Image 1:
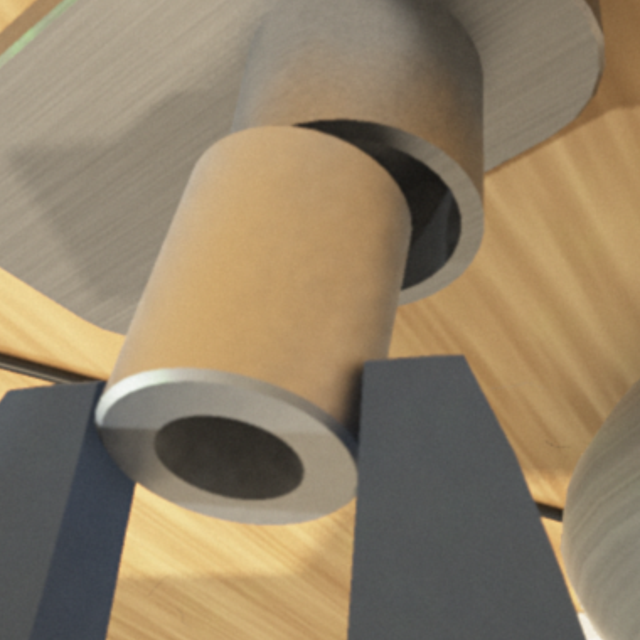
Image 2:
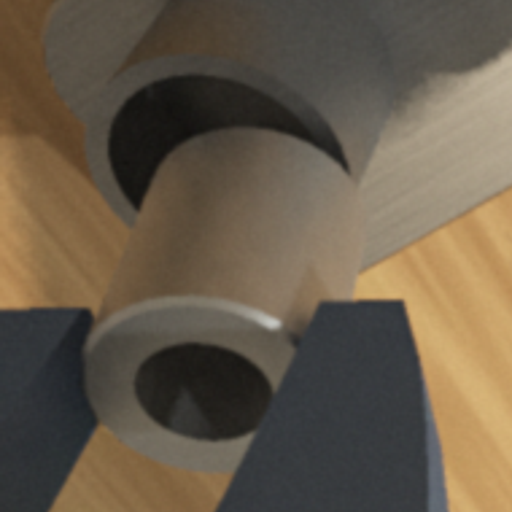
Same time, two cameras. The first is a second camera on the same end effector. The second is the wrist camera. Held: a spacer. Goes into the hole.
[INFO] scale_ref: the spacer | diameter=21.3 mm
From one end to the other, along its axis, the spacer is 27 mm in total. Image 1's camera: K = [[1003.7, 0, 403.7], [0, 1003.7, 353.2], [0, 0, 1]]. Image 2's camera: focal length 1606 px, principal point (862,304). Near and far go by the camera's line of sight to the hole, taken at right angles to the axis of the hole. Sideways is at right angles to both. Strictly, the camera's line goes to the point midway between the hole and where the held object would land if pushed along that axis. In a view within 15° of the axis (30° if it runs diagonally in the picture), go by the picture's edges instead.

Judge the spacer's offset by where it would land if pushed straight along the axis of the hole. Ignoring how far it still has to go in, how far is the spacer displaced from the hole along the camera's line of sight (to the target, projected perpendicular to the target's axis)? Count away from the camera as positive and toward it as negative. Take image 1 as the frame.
-2.8 mm
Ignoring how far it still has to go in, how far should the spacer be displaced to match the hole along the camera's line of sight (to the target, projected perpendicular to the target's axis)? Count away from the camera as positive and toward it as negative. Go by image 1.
+2.8 mm
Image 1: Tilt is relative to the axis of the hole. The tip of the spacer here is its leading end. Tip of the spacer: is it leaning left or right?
Right.
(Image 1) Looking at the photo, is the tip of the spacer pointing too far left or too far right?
It's pointing too far right.
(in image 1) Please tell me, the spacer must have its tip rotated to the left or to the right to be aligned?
To the left.
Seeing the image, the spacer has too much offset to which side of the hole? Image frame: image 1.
The left
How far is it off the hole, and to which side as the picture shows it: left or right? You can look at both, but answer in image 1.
4.9 mm to the left
